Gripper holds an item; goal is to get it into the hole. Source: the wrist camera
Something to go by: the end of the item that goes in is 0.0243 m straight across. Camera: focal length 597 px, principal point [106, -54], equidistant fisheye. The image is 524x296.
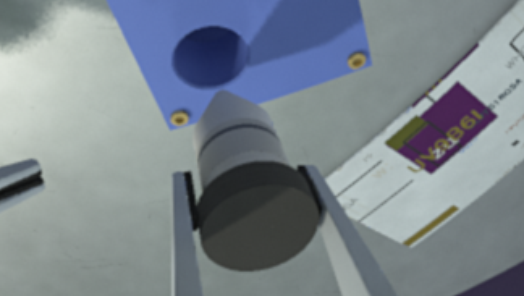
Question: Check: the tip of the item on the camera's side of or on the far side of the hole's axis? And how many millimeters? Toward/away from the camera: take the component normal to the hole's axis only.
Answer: 8 mm to the far side
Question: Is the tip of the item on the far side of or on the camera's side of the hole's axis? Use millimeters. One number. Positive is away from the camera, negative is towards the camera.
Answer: +8
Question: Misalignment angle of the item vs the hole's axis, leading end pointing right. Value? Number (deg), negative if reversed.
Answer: -4
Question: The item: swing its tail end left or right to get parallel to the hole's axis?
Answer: Left
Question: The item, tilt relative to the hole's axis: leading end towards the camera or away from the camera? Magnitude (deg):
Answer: 8 deg away
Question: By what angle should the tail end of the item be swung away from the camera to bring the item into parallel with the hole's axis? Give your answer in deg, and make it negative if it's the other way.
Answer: +8
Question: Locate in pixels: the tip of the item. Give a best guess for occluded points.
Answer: [222, 97]
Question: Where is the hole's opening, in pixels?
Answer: [211, 58]
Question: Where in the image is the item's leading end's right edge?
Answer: [231, 95]
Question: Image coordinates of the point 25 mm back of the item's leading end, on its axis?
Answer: [235, 140]
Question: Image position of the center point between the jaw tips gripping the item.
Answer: [244, 175]
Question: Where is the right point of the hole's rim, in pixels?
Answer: [248, 52]
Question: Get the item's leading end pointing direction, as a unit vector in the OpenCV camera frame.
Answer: [0.02, -0.28, 0.96]
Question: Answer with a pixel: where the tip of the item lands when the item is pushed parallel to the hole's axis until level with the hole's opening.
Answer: [219, 76]
